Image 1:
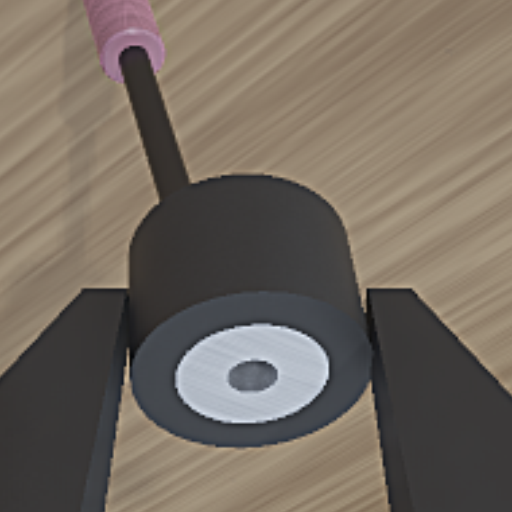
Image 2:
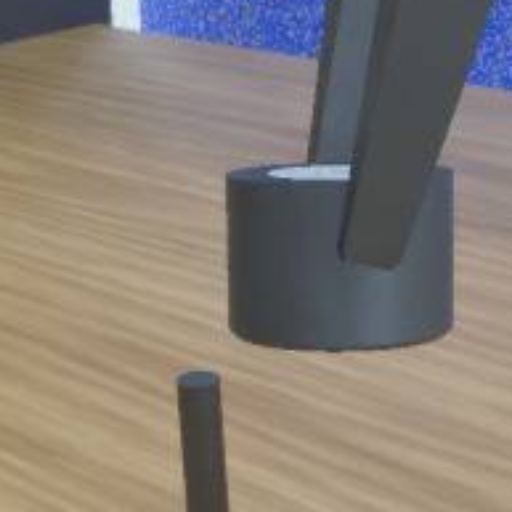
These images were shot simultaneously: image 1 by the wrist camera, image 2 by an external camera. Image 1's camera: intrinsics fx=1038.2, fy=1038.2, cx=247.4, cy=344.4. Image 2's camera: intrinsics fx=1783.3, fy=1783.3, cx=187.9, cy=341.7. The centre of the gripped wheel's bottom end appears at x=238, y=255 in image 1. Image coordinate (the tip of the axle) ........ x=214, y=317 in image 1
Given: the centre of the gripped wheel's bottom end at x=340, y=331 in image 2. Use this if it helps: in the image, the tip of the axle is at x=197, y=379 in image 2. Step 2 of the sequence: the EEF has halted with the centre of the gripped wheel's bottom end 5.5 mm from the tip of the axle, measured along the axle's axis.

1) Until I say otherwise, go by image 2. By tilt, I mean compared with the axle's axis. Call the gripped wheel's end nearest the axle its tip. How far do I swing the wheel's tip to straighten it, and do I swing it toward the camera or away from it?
10°, away from the camera
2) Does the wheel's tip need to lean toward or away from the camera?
It needs to lean away from the camera.
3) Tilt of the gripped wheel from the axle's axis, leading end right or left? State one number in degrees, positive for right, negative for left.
-2
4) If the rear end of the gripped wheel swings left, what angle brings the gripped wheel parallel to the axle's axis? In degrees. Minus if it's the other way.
2
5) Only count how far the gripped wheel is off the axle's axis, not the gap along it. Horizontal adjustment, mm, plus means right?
-18.9 mm
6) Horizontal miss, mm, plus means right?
18.9 mm
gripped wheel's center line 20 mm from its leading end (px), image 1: x=252, y=372
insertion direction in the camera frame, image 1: [-0.25, -0.77, 0.59]
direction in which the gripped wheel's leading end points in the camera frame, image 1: [-0.09, -0.75, 0.65]
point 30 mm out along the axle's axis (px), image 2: x=181, y=156
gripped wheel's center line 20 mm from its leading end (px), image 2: x=339, y=176
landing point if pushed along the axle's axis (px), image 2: x=342, y=371
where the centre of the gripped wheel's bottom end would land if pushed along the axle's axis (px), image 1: x=228, y=226
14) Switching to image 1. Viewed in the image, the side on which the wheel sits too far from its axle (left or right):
Right
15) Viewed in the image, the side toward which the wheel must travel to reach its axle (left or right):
Left
